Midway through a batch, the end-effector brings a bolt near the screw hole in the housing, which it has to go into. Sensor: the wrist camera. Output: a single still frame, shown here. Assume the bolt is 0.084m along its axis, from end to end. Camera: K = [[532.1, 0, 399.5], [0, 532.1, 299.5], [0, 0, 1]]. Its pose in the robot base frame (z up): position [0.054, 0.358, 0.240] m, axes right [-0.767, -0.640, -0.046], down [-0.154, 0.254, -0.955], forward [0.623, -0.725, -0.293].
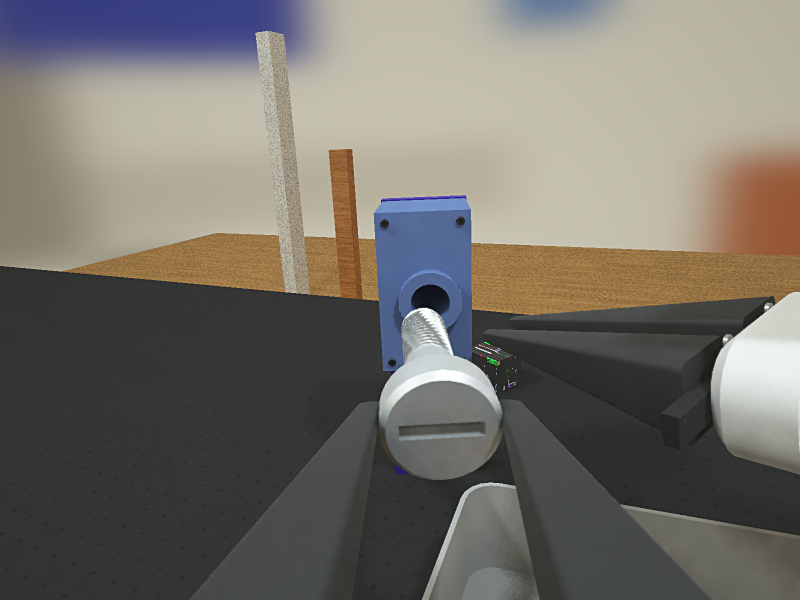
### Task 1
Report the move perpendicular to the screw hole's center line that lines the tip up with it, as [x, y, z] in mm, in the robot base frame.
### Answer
[-2.5, -1.9, -2.8]
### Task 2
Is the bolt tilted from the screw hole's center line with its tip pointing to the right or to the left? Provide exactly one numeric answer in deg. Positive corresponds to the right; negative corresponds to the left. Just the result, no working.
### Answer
-5
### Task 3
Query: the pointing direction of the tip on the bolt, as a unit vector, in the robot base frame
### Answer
[0.66, -0.75, 0.03]
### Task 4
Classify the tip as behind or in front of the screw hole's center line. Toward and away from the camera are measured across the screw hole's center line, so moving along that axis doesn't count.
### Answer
in front
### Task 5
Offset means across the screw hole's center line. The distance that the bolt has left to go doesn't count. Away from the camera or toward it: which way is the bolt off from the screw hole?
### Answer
toward
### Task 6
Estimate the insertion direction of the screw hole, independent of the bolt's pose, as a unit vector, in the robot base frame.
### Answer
[0.60, -0.80, 0.00]
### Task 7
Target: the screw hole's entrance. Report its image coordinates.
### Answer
(430, 303)
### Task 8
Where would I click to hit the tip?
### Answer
(422, 327)
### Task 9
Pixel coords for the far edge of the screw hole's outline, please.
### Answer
(429, 321)
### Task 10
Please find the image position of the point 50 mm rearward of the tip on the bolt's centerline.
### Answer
(432, 378)
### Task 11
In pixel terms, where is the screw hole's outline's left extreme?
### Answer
(410, 302)
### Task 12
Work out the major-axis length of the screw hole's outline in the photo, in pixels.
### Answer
39 px
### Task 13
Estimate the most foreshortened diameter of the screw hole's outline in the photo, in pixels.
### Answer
37 px
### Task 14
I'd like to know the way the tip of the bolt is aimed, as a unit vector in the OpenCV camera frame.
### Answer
[-0.03, -0.32, 0.95]
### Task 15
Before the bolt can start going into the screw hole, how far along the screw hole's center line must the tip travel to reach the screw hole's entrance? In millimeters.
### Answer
45.2 mm
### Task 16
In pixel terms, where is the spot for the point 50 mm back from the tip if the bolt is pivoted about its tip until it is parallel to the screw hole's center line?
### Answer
(420, 375)
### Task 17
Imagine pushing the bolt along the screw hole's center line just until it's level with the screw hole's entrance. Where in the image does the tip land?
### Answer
(424, 298)
